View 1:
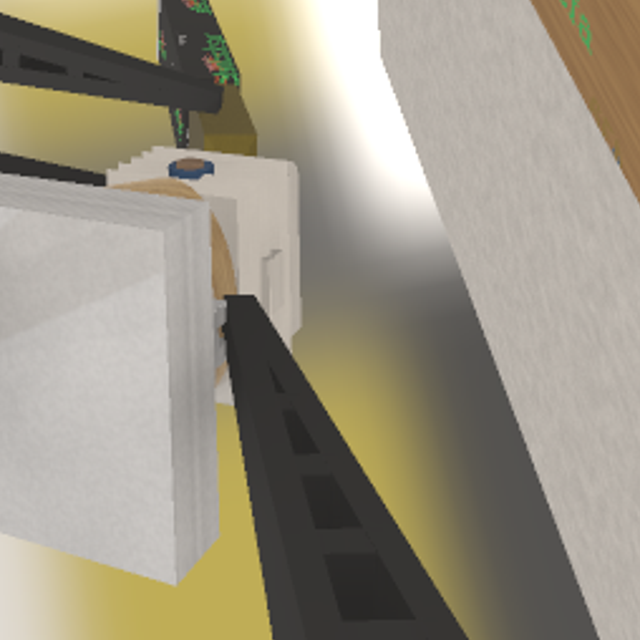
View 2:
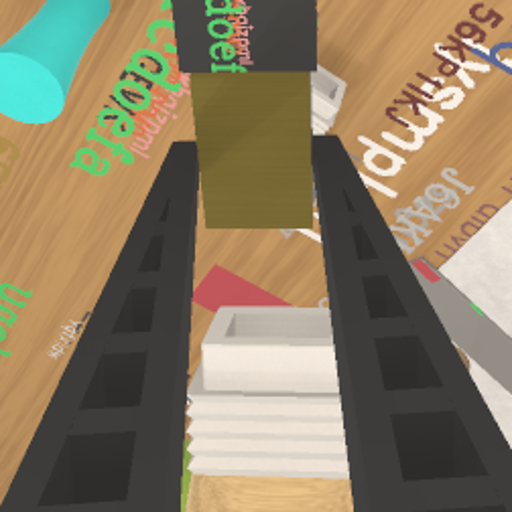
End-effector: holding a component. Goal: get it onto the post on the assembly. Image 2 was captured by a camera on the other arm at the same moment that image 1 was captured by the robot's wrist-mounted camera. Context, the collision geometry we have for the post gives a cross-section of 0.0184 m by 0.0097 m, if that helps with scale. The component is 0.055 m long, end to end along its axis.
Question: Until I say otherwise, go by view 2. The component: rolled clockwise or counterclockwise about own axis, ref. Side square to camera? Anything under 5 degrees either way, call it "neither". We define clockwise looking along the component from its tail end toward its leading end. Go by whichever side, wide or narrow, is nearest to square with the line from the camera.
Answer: Counterclockwise

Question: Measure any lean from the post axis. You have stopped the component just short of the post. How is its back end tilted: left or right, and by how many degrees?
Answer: Left, 2°

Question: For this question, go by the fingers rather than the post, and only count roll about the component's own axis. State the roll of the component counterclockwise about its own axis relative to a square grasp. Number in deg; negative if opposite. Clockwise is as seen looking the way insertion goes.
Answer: +4

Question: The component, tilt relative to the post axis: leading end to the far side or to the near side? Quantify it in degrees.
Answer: Far side, 32 degrees

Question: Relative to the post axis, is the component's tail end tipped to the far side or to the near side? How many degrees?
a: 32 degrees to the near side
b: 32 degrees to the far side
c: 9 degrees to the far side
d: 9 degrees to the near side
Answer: a

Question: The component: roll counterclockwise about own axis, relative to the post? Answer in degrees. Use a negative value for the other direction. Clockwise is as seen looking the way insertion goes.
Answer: +4

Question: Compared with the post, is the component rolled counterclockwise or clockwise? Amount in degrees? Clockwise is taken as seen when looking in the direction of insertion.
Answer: Counterclockwise, 4 degrees
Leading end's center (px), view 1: (245, 239)
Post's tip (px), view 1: (230, 186)
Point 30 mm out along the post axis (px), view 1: (250, 253)
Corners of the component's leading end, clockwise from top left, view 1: (189, 148), (298, 161), (301, 332), (195, 312)
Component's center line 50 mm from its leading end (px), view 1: (70, 367)
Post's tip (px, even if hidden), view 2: (261, 213)
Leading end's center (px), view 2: (280, 325)
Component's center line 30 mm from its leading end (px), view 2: (284, 480)
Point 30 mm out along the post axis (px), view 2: (268, 319)
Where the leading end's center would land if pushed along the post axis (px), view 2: (274, 218)
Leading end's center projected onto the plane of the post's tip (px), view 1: (225, 174)
